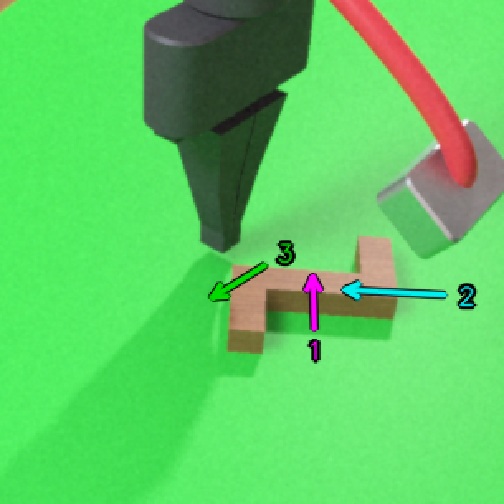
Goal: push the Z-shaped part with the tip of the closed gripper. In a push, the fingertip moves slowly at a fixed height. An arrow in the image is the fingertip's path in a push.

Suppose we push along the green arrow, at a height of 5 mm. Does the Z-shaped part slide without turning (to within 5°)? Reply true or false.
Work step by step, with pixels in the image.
The push goes from (264, 265) to (212, 297).
In the image, it goes mostly left.
The center of mass is at (312, 291).
The push's line passes above the center of mass.
Pushing left, above the center of mass, turns it counterclockwise.
Answer: false
